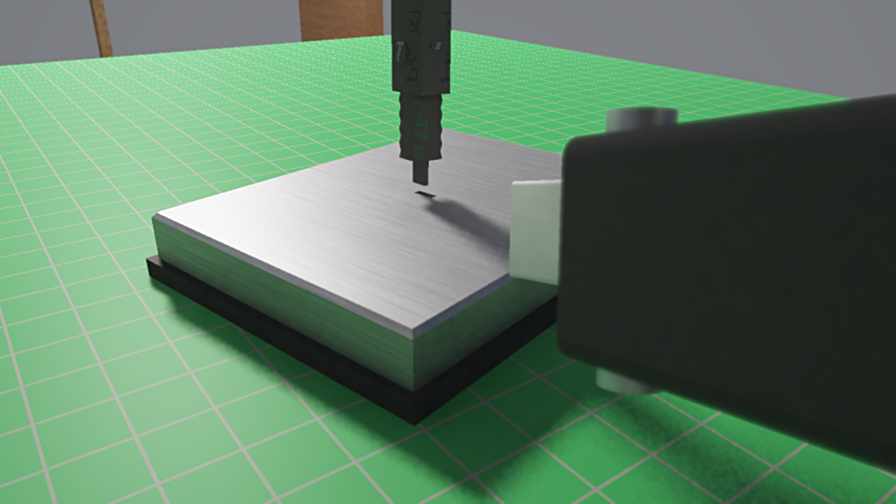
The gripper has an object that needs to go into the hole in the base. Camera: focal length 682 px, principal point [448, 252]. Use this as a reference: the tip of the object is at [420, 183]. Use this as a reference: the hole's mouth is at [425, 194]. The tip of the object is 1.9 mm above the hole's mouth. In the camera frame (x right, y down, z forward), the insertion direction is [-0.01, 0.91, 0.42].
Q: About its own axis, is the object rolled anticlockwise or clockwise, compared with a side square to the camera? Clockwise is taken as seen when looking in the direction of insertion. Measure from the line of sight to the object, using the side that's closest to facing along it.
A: Anticlockwise

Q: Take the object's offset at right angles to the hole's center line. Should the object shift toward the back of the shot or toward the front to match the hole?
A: Toward the front

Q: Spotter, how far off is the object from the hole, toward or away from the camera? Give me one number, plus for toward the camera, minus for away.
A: -0.9 mm

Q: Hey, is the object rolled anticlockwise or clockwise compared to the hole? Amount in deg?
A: 14 degrees clockwise

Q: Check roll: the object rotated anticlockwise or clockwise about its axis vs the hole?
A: Clockwise

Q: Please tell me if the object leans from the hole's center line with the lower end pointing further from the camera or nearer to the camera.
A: Nearer

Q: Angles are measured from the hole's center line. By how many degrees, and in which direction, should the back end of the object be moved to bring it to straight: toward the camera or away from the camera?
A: 6°, toward the camera

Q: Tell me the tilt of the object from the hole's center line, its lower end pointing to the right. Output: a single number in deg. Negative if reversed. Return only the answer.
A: 0

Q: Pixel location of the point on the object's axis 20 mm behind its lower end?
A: [420, 83]

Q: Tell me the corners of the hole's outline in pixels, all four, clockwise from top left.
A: [413, 192], [419, 190], [436, 195], [431, 198]

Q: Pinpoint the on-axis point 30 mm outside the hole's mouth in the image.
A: [424, 42]

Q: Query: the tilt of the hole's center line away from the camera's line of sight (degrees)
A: 70

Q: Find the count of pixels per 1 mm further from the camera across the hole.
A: 1.7

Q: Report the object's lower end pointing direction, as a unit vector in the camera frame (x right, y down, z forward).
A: [-0.01, 0.95, 0.32]

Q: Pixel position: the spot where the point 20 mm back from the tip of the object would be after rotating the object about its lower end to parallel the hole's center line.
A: [419, 85]

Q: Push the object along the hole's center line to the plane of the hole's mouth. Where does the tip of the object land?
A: [420, 192]

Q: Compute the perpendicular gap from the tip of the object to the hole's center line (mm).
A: 1.3
